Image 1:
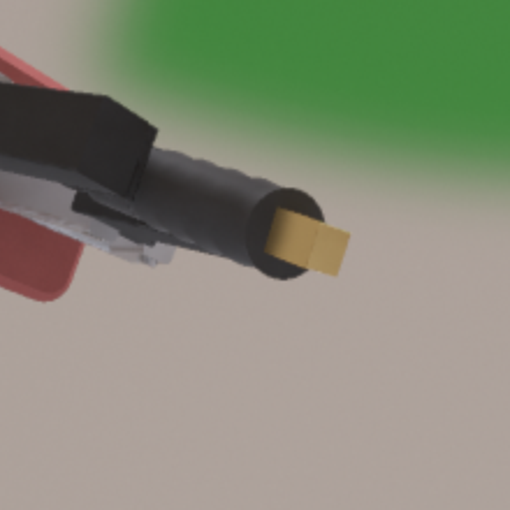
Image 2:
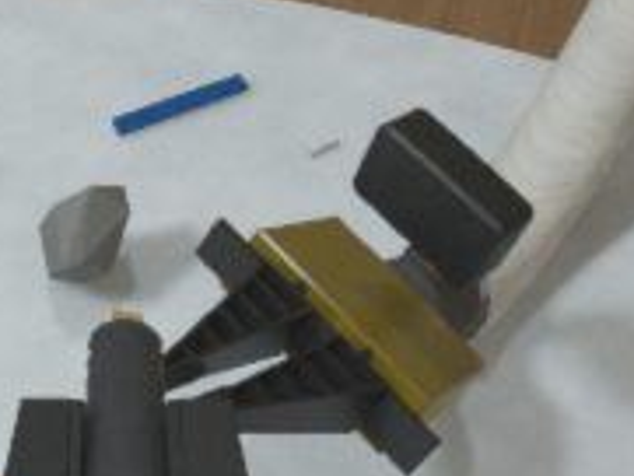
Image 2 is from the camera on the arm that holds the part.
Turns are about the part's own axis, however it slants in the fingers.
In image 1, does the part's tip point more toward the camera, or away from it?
toward
